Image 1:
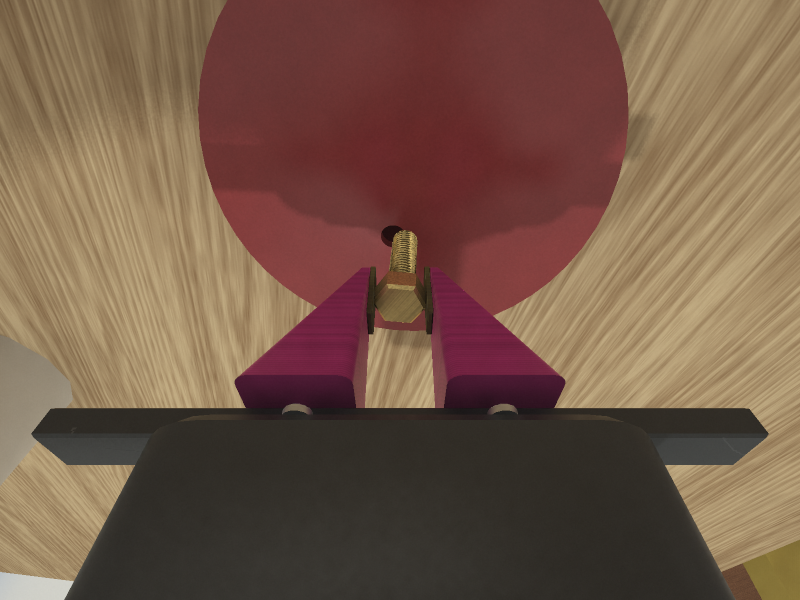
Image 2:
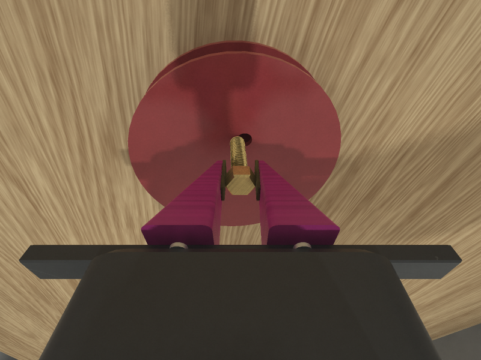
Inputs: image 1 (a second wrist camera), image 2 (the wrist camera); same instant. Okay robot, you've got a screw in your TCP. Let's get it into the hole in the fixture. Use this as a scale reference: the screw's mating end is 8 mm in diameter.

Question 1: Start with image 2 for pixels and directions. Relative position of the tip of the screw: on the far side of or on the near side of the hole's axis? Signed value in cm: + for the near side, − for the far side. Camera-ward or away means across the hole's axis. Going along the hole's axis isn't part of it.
0.0

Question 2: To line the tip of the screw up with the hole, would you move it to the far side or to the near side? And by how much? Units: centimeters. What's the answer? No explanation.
0.0 cm
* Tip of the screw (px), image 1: (405,240)
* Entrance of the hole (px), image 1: (393,236)
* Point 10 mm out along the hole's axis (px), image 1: (391,253)
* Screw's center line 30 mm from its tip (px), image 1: (400,297)
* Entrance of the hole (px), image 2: (244,140)
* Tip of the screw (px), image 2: (237,142)
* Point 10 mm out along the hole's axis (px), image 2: (245,150)
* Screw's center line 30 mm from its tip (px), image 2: (240,180)
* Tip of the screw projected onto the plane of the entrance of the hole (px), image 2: (237,140)
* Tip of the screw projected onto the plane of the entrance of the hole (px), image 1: (405,237)

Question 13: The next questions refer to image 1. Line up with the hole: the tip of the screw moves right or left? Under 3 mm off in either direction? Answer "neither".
Left

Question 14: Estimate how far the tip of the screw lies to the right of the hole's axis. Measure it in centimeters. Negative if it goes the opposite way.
0.4
